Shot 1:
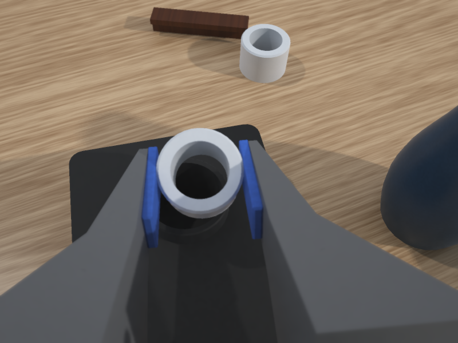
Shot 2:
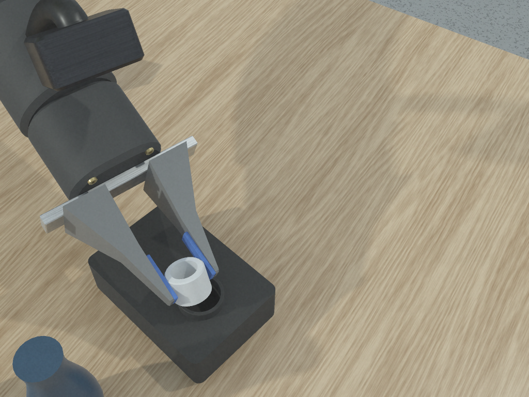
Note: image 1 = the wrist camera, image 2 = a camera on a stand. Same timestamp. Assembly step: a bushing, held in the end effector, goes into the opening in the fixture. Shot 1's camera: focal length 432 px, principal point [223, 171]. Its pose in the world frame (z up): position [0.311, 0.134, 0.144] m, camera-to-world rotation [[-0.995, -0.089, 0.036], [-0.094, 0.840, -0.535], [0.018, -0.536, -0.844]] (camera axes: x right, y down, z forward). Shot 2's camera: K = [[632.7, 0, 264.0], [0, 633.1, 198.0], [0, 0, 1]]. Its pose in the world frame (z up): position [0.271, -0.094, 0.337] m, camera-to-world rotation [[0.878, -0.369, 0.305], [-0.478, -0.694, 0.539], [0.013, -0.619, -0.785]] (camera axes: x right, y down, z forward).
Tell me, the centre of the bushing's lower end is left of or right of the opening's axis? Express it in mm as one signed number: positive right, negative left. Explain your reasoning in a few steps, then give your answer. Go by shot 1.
Leading end at [201, 180], opening at [185, 194]
Gap along the axis ≈ 7.3 mm
Pushed straight in, it lands at [202, 192]
Its miss has a component of 16.7 px right
Scale that way ≈ 3.39 px/mm
Offset = 16.7 / 3.39 = 4.9 mm
Answer: 4.9
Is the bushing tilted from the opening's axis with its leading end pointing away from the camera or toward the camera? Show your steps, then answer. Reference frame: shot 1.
Leading end at [201, 180]
10 mm back along its center line: [200, 173]
If it were straight, that would be at [200, 160]
The difference has a component of 12.0 px toward the camera
At about 3.22 px/mm, that's 12.0 / 3.22 = 3.7 mm
Its rear end leans asin(3.7 / 10) = 22° that way, so its leading end points away from the camera
Answer: away
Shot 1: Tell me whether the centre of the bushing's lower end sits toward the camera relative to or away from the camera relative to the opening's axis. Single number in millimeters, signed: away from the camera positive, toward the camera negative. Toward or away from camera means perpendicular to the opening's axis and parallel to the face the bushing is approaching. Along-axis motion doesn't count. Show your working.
Shot 1: leading end at [201, 180], opening at [185, 194]
Shot 2: leading end at [192, 292], opening at [200, 293]
Let g be the gap along the axis, d the offset away from shot 1's camera, and s the offset to the right in shot 1
s ≈ 4.9 mm
In shot 1 it looks 3.5 mm out along the axis: 0.49 g + 0.87 d - 0.03 s = 3.5
In shot 2 it looks 1.5 mm out along the axis: 0.5 g - 0.75 d - 0.43 s = 1.5
Solving: g = 7.3 mm, d = 0.1 mm
Answer: 0.1
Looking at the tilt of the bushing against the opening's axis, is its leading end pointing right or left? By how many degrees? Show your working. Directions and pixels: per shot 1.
Leading end at [201, 180]
10 mm back along its center line: [200, 173]
If it were straight, that would be at [200, 160]
The difference has a component of 1.1 px left
At about 3.84 px/mm, that's 1.1 / 3.84 = 0.3 mm
Its rear end leans asin(0.3 / 10) = 2° that way, so its leading end points right
Answer: right, 2 deg
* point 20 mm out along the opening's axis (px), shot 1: [181, 156]
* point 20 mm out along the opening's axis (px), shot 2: [197, 274]
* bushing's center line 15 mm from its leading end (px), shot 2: [184, 270]
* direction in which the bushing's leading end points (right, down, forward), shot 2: [0.21, 0.81, 0.54]
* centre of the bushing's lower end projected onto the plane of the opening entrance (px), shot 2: [193, 298]
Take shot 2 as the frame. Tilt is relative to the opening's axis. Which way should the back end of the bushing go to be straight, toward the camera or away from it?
Toward the camera, by 20°.
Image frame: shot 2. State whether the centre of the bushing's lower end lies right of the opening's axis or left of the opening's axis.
left
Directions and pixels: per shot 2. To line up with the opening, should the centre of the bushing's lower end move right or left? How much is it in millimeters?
right, 4.2 mm
